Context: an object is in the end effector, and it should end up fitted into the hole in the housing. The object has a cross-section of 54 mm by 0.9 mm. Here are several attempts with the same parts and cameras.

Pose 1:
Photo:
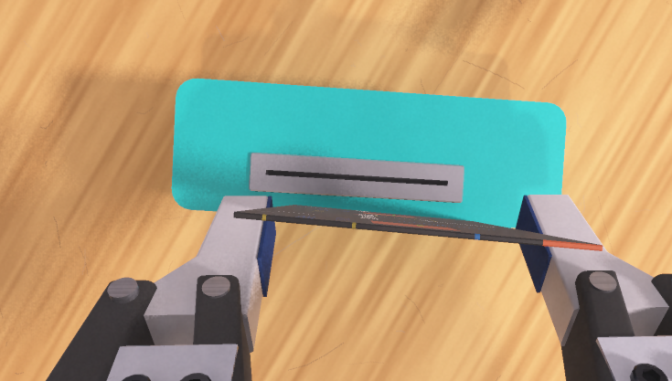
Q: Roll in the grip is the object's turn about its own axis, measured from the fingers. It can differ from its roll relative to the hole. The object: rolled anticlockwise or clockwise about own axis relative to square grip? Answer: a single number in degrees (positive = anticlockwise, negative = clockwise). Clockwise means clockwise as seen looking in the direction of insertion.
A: -6
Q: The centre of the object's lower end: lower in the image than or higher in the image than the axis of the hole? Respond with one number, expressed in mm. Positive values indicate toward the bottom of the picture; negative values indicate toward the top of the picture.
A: 11.0
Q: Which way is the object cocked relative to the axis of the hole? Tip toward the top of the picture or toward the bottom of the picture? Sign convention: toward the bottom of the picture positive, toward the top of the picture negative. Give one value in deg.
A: 0
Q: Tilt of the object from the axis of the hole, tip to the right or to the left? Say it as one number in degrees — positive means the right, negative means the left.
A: 0
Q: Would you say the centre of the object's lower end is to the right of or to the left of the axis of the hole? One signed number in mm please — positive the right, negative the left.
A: 8.0
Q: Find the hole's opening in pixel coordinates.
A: (357, 177)

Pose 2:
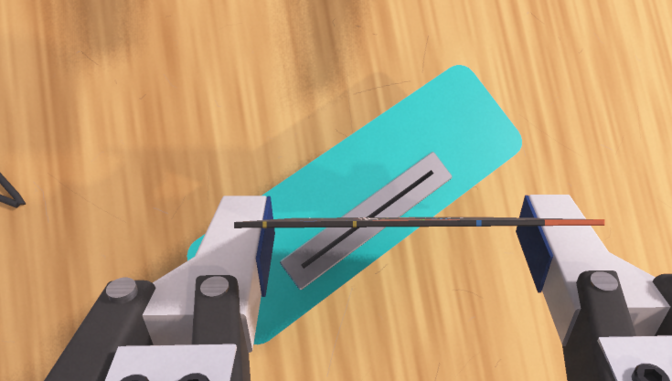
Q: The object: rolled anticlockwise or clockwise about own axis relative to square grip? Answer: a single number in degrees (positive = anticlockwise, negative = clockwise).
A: 0
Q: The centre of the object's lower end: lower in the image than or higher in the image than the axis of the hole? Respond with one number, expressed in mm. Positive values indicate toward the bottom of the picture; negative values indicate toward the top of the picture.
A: 3.1
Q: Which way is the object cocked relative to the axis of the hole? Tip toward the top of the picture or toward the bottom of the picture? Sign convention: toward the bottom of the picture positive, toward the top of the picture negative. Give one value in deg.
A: -10
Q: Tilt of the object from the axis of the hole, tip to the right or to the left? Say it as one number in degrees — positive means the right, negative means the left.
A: 6
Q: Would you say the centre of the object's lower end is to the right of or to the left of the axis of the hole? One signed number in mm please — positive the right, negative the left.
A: 2.1
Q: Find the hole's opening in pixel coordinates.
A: (369, 217)

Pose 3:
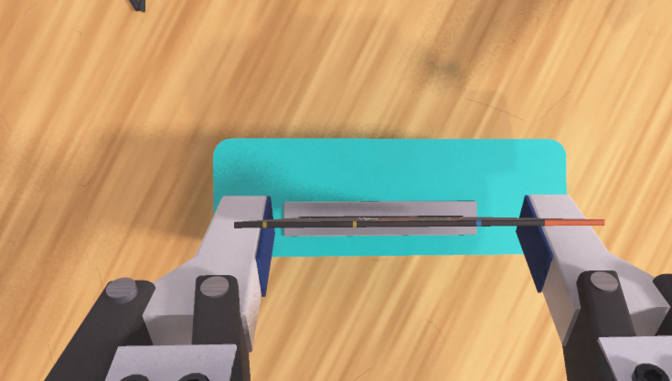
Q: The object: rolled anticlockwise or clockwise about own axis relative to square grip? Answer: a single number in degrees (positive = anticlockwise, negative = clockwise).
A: 0
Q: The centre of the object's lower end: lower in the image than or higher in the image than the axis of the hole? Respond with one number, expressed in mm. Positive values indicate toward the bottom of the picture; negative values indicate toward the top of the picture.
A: 0.0
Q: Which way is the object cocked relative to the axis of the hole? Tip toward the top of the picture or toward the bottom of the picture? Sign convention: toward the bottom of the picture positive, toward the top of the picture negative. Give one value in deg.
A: 0
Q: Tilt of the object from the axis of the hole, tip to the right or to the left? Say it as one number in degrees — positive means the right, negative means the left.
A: 0
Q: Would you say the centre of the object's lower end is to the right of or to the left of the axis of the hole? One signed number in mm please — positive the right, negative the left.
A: 0.0
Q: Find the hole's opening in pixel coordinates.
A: (381, 218)
